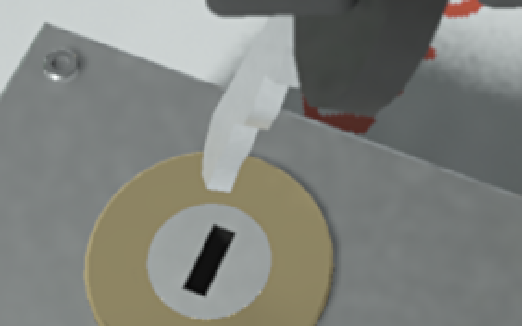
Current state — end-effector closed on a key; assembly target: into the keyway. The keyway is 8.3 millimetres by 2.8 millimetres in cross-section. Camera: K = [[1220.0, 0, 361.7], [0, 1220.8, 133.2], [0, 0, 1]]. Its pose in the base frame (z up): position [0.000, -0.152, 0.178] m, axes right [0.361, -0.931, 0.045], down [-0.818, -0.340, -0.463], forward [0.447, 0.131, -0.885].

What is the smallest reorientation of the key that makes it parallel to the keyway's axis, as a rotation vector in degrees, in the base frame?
[-17, -4, 0]
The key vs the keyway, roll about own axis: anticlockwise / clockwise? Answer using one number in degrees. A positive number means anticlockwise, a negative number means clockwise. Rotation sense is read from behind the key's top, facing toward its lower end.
+21
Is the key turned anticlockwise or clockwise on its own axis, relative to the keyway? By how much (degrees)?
21 degrees anticlockwise
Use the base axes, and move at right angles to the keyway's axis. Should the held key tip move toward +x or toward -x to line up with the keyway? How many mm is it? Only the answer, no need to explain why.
1.7 mm -x
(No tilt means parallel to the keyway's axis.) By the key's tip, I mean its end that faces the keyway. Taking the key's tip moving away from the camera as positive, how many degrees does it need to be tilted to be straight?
-6°
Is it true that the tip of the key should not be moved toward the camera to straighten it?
No
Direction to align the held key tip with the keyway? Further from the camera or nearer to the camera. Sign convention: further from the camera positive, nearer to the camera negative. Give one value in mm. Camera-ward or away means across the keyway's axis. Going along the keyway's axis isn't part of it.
-0.8
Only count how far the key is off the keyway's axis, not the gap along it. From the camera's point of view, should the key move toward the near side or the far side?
Toward the near side.
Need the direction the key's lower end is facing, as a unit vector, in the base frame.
[-0.06, 0.29, -0.95]
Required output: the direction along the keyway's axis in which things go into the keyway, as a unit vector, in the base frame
[0.00, 0.00, -1.00]
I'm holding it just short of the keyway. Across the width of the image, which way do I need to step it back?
To the left.
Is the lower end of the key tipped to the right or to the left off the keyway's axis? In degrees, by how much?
16 degrees left
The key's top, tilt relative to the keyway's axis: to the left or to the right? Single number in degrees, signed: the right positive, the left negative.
+16
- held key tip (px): (213, 165)
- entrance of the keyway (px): (209, 260)
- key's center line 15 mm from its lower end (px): (255, 99)
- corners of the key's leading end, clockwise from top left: (203, 152), (225, 155), (224, 177), (202, 174)
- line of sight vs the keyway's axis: 22 degrees
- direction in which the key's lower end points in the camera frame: [-0.34, 0.39, 0.86]
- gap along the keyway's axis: 21.5 mm
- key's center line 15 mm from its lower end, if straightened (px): (202, 87)
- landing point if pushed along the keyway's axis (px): (225, 250)
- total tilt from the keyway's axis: 17 degrees
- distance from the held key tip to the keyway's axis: 2.1 mm
